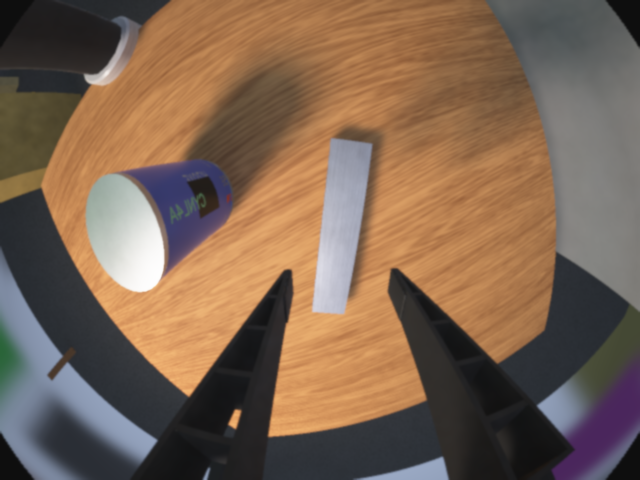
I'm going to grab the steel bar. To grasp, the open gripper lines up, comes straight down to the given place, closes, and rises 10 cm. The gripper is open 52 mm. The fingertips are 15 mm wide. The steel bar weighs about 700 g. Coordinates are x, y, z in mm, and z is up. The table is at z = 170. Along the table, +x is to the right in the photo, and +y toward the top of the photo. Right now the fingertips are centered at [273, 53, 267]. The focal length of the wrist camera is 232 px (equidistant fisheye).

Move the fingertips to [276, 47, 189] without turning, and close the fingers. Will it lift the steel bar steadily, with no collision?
No
